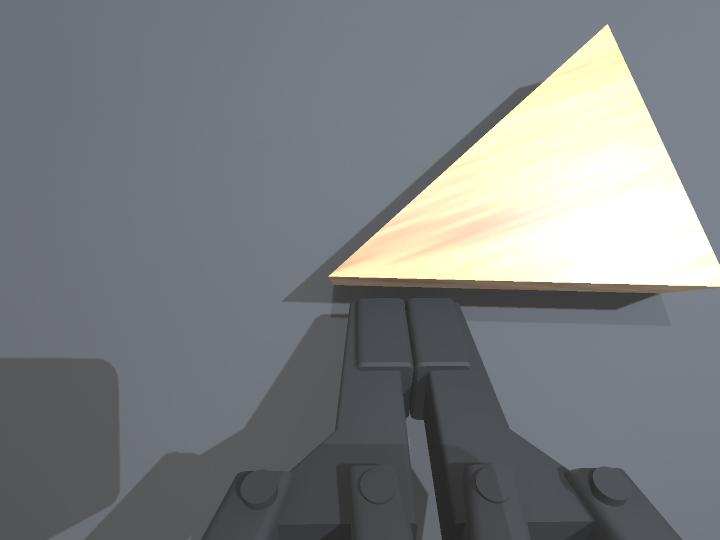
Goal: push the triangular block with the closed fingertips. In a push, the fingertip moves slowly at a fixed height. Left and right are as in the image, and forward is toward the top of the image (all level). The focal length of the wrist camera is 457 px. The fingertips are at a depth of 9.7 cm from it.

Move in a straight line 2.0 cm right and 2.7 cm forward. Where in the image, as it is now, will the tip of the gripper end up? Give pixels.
(492, 202)

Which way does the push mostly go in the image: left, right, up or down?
up

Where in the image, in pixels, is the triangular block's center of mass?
(536, 204)

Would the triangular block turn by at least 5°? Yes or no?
Yes
